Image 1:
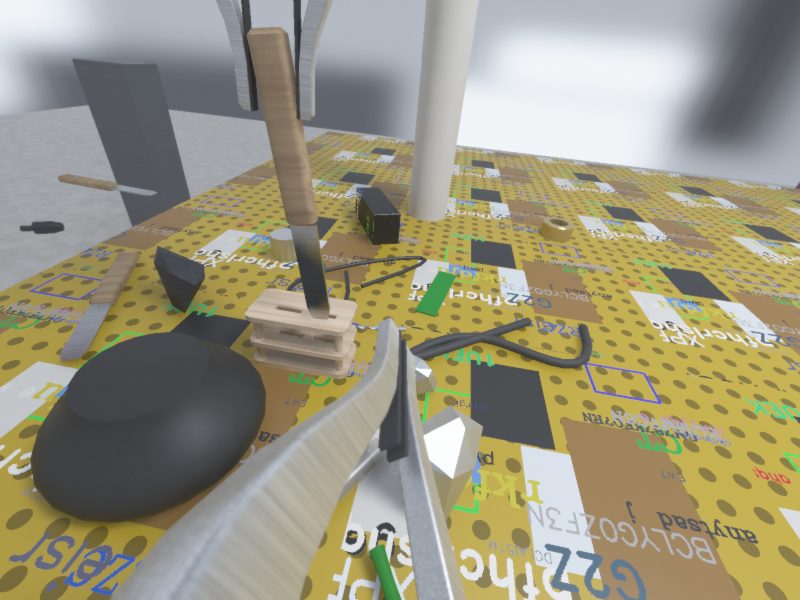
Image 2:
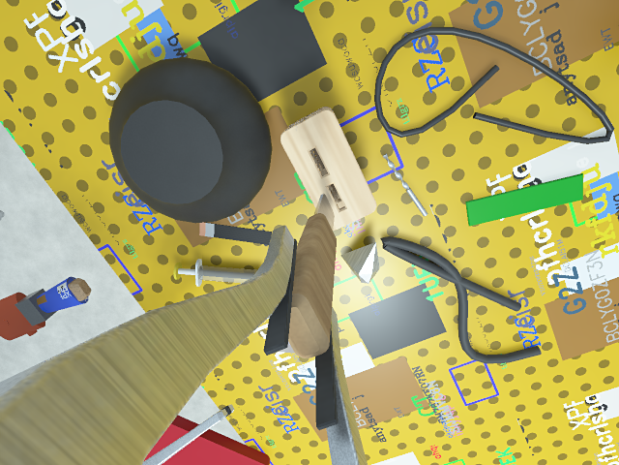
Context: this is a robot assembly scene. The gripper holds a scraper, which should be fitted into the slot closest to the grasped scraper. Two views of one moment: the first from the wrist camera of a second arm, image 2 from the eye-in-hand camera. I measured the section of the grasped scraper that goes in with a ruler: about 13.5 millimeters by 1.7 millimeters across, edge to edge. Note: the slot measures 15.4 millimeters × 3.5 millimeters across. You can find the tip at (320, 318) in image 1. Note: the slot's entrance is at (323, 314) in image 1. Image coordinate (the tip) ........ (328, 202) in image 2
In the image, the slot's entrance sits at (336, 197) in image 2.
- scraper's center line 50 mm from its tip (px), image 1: (305, 239)
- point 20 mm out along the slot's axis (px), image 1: (321, 285)
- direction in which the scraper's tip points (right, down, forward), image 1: [0.03, 0.83, 0.56]
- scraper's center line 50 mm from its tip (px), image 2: (323, 225)
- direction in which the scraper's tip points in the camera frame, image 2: [0.09, -0.27, 0.96]
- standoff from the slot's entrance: 0.7 mm
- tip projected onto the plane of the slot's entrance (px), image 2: (328, 202)
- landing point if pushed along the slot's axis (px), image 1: (320, 319)
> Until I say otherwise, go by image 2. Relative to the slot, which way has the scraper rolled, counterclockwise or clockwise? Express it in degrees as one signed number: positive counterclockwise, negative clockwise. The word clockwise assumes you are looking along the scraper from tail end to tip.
-1
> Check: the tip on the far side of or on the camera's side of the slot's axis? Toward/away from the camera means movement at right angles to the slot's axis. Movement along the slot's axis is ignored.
far side
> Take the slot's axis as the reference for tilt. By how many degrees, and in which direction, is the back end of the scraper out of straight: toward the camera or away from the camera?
6°, toward the camera
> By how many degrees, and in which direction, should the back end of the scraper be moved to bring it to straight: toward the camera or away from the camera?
6°, away from the camera
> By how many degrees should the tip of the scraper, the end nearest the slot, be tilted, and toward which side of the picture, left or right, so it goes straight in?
3° to the left
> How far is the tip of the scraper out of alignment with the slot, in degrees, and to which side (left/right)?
3 degrees, right
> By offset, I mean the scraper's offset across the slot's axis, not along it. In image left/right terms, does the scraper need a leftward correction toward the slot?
No
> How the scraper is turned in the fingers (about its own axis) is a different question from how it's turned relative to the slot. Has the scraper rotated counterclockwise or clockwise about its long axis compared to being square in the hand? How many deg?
0 degrees
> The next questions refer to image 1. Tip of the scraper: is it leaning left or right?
Right.
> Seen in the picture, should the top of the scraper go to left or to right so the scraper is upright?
right
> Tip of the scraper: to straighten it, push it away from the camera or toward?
Away
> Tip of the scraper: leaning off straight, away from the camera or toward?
Toward
